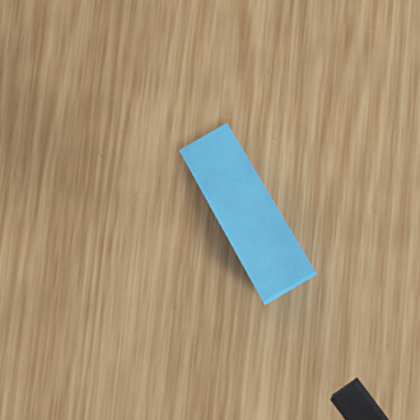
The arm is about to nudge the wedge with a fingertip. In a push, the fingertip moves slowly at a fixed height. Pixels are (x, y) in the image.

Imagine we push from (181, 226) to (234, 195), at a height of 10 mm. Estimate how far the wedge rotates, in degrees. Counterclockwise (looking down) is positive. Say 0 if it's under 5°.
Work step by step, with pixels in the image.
In the image, it goes mostly right.
The center of mass is at (258, 232).
The push's line passes above the center of mass.
Pushing right, above the center of mass, turns it clockwise.
Answer: -27
